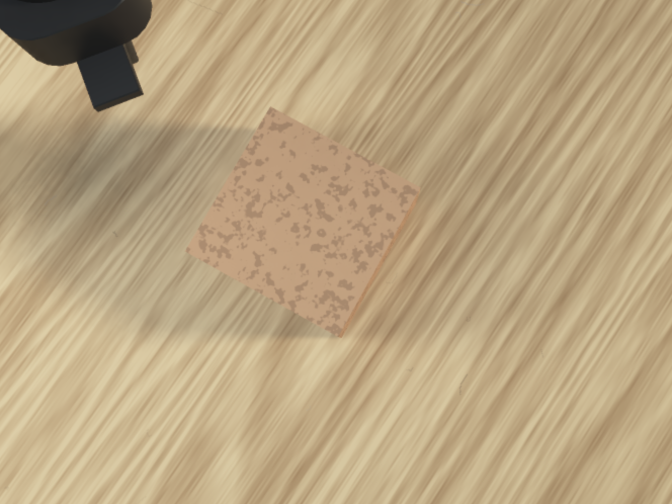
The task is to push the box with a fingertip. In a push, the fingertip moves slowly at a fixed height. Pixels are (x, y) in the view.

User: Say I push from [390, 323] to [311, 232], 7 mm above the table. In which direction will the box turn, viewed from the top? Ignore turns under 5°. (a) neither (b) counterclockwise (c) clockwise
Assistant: a
